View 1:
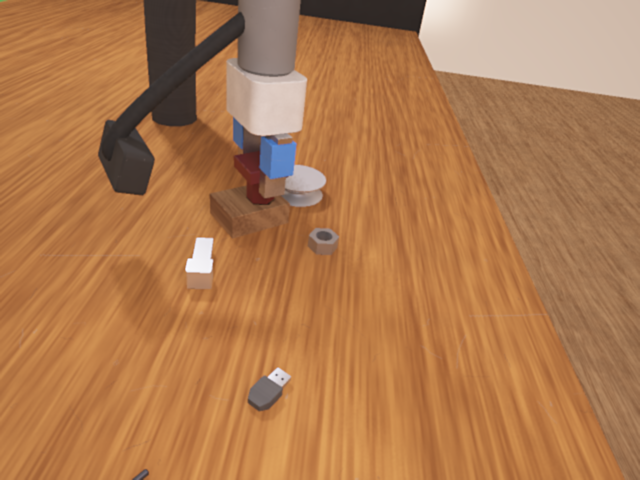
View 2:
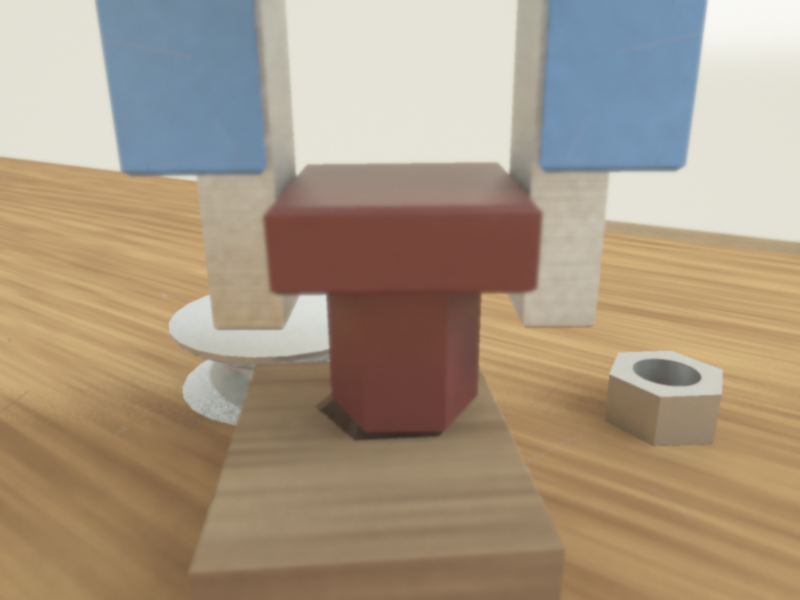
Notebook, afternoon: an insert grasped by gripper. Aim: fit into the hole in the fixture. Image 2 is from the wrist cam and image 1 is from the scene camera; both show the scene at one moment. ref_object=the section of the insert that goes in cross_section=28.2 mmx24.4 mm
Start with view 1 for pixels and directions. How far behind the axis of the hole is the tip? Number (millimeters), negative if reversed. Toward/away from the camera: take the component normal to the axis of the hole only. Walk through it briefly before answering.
View 1: tip at (260, 198), hole at (261, 198)
View 2: tip at (404, 399), hole at (392, 403)
Let g be the gap along the axis, d the offset away from view 1's camera, and s the offset to the right in view 1
s ≈ -0.5 mm
In view 1 it looks -0.1 mm out along the axis: 0.86 g + 0.51 d = -0.1
In view 2 it looks 2.5 mm across the axis (right is positive): -0.88 d + 0.47 s = 2.5
Solving: g = 1.7 mm, d = -3.1 mm
So: -3.1
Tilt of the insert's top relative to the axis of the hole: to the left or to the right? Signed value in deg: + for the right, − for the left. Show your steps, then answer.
Tip at (260, 198)
10 mm back along its center line: (260, 189)
If it were straight, that would be at (261, 189)
The difference has a component of 0.4 px to the left
At about 1.01 px/mm, that's 0.4 / 1.01 = 0.4 mm
Its top leans asin(0.4 / 10) = 2° that way, so its tip points to the right
So: -2
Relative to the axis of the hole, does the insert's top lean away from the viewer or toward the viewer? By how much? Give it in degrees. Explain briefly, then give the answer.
Tip at (260, 198)
10 mm back along its center line: (260, 189)
If it were straight, that would be at (261, 189)
The difference has a component of 0.1 px toward the viewer
At about 0.5 px/mm, that's 0.1 / 0.5 = 0.2 mm
Its top leans asin(0.2 / 10) = 1° that way, so its tip points away from the viewer
So: 1° toward
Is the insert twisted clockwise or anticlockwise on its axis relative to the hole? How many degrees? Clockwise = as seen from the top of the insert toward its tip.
5° clockwise
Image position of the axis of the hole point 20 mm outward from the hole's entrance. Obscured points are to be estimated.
(262, 180)
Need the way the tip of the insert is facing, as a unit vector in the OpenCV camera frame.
[-0.08, 0.80, 0.59]
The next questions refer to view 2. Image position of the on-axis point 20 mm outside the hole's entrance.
(390, 307)
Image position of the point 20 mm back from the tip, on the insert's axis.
(403, 303)
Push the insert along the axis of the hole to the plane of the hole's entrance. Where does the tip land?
(404, 407)
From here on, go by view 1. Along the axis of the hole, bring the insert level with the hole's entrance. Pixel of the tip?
(260, 199)
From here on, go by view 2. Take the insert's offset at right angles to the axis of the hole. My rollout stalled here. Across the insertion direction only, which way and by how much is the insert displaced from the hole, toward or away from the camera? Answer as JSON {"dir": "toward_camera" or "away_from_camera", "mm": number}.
{"dir": "toward_camera", "mm": 1.8}
